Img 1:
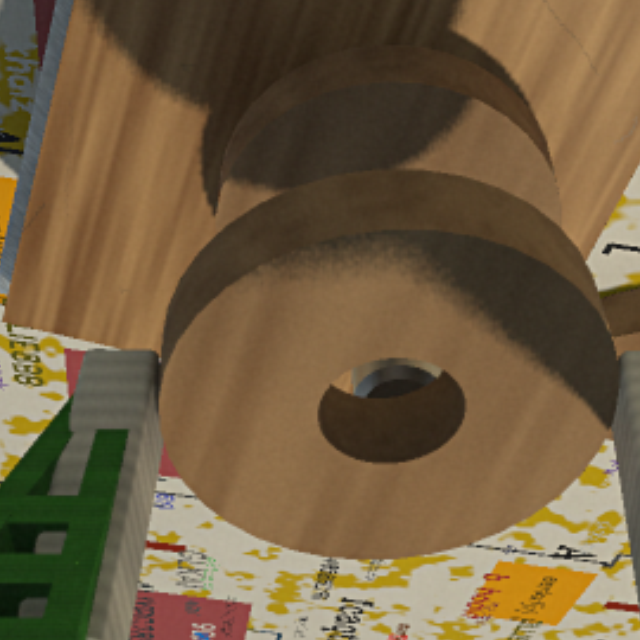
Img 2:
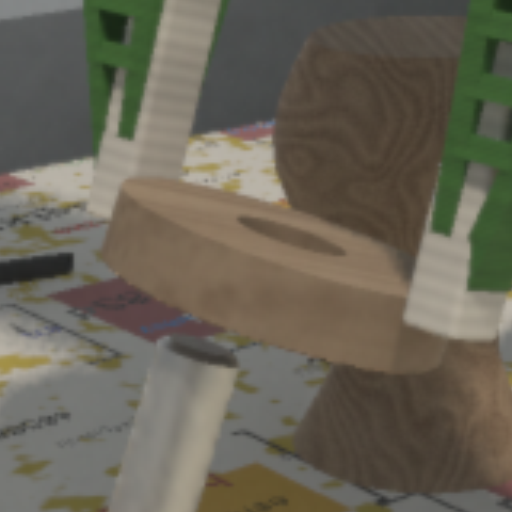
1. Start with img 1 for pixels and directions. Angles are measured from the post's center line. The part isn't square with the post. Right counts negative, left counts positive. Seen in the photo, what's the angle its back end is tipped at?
-3°
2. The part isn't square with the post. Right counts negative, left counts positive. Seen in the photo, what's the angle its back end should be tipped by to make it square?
3°
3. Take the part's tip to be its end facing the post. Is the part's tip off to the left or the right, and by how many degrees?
The left, 3°
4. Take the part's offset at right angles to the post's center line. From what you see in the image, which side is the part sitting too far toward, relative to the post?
The left
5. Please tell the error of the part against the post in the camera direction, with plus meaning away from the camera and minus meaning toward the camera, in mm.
-15.1 mm
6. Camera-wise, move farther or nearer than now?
Farther
